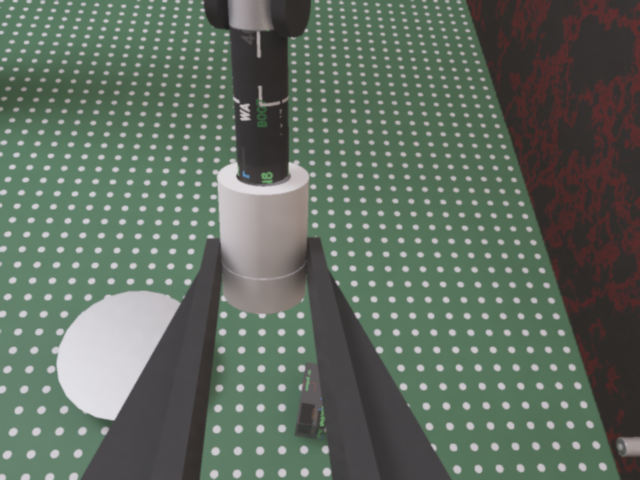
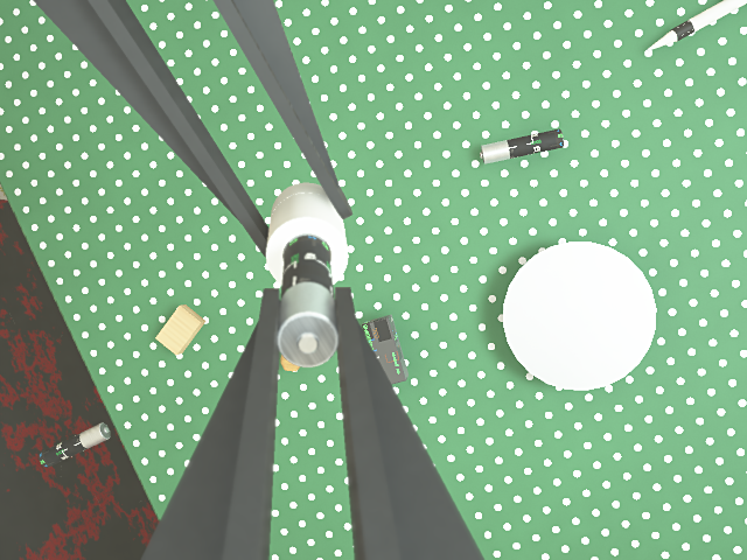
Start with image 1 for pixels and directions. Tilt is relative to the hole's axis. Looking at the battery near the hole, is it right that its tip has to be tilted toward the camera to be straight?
Yes
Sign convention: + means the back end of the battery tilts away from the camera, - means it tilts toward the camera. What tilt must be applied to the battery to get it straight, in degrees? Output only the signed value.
+3
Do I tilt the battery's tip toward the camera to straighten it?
Yes.
